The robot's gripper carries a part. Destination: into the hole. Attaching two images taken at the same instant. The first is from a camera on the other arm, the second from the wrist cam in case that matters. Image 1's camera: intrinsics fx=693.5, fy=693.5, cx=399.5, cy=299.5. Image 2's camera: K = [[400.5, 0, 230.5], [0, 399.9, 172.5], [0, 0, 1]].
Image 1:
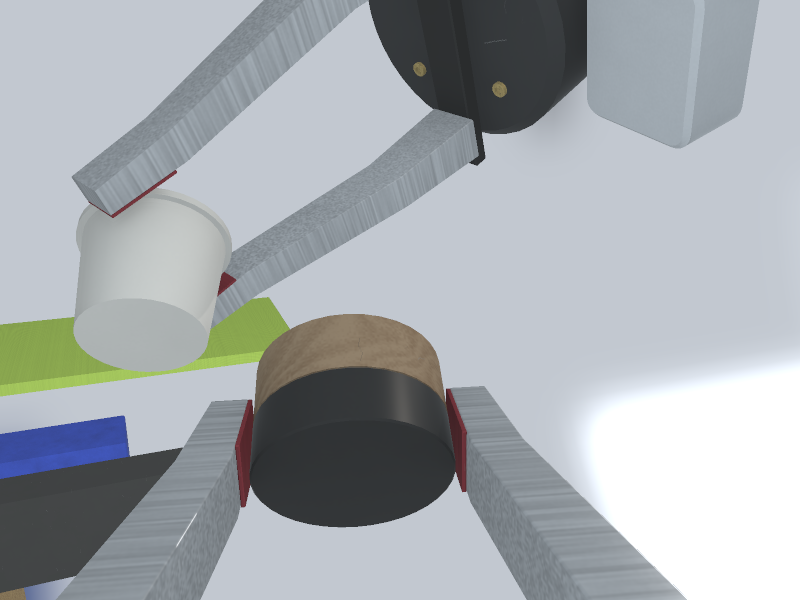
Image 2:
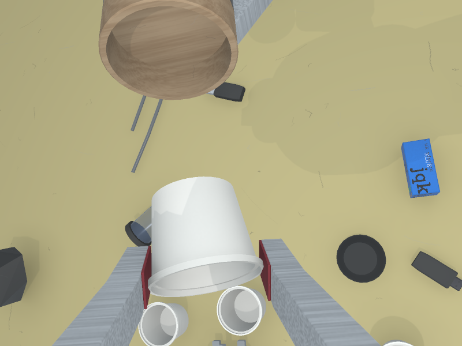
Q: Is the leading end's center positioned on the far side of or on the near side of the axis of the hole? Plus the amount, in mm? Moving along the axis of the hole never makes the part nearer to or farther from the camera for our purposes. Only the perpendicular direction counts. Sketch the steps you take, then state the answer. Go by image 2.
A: Image 2: leading end at (193, 196), hole at (170, 57)
Image 1: leading end at (142, 337), hole at (349, 375)
Let g be the gap along the axis, d the offset away from image 2's camera, and s the offset to the right in image 2
s ≈ 6.2 mm
In image 2 it looks 46.8 mm out along the axis: 0.72 g + 0.7 d - 0.03 s = 46.8
In image 1 it looks -46.5 mm across the axis (right is positive): -0.96 d - 0.29 s = -46.5
Solving: g = 20.0 mm, d = 46.6 mm
=> far side, 46.6 mm

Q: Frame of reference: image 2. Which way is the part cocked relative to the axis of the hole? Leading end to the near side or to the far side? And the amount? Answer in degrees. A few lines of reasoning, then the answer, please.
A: If it were straight, the part would be seen about 65° from end-on
It's seen about 65° from end-on
Its tail end leans 65 - 65 = 0°
=> 0°

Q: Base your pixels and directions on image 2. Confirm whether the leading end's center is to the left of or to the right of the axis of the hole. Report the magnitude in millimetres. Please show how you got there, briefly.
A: Leading end at (193, 196), hole at (170, 57)
Gap along the axis ≈ 20.1 mm
Pushed straight in, it lands at (191, 148)
Its miss has a component of 19.3 px right
Scale that way ≈ 3.12 px/mm
Offset = 19.3 / 3.12 = 6.2 mm
=> right, 6.2 mm
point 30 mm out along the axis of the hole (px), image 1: (344, 275)
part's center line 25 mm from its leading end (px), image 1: (154, 255)
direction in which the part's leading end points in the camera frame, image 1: [0.10, 0.79, -0.61]
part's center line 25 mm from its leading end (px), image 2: (204, 265)
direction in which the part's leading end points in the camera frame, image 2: [-0.19, -0.86, 0.46]
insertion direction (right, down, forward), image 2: [-0.07, -0.88, 0.47]
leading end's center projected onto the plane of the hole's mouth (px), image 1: (125, 410)
